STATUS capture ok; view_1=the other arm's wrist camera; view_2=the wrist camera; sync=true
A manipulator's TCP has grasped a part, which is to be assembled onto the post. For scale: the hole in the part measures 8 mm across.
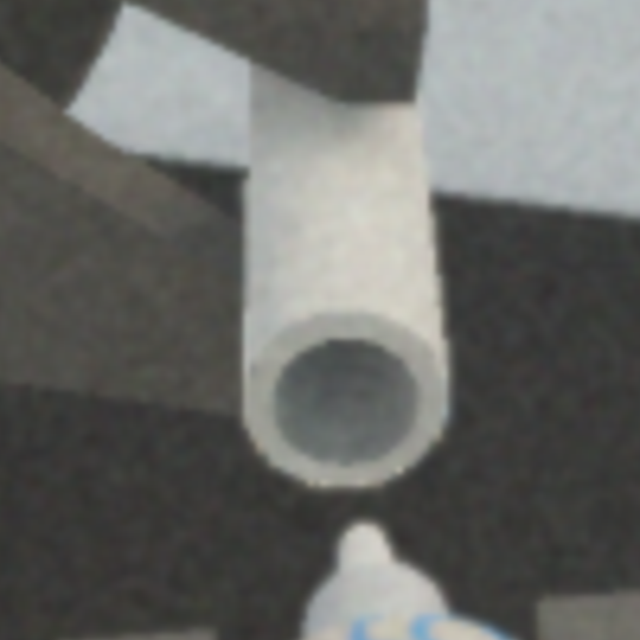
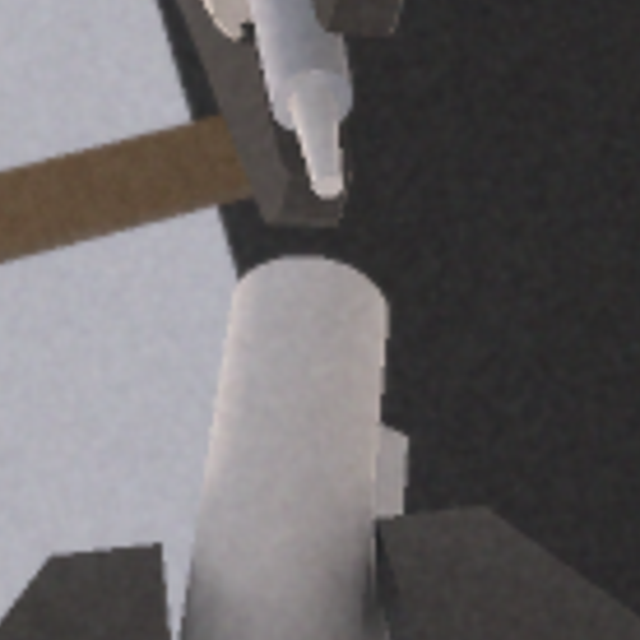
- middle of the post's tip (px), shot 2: (328,187)
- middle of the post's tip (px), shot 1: (362,546)
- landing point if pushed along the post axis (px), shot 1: (360,488)
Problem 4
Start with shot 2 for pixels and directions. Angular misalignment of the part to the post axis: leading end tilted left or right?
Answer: right
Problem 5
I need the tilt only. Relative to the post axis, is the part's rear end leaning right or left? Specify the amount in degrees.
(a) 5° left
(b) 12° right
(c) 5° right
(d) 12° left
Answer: d
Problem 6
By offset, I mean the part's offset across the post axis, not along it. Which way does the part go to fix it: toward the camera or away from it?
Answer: Away from the camera, 0.9 mm.
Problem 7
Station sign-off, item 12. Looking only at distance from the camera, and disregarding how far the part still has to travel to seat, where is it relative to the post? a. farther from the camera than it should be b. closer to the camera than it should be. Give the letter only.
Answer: b
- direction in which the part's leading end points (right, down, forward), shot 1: [0.04, 0.42, -0.91]
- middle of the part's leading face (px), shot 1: (345,402)
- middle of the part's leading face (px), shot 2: (310,307)
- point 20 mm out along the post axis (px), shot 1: (340,411)
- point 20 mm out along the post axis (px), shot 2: (366,385)
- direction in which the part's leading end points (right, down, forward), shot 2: [0.09, -0.68, 0.73]
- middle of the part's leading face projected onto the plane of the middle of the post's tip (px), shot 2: (289,185)
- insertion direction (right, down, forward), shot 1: [0.08, 0.22, -0.97]
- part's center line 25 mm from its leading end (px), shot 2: (274,602)
